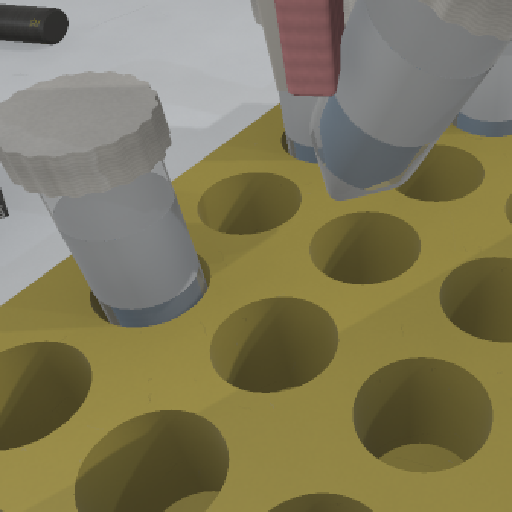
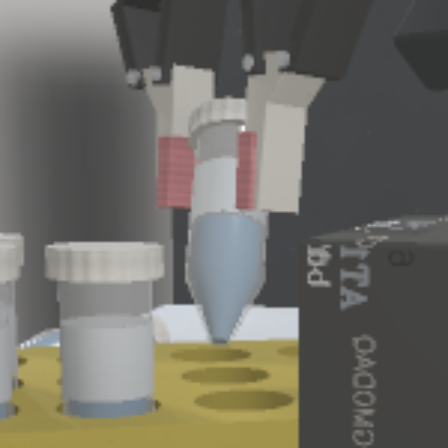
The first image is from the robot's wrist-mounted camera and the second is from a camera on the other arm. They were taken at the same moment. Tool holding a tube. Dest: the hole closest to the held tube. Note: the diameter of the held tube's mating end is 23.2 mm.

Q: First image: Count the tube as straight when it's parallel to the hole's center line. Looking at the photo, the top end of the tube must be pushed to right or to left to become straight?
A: left
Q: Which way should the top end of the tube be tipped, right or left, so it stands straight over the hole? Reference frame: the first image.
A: It should be tipped left.
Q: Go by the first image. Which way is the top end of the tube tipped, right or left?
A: It's tipped right.
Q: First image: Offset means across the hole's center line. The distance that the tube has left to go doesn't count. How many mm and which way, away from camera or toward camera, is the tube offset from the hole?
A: 7.4 mm away from the camera.
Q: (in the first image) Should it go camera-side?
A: Yes.
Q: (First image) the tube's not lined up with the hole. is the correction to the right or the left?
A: to the right
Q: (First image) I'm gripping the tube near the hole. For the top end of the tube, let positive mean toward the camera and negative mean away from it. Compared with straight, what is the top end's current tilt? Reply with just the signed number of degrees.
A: 27
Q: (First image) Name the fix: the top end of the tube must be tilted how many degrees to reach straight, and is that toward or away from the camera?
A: 27 degrees away from the camera
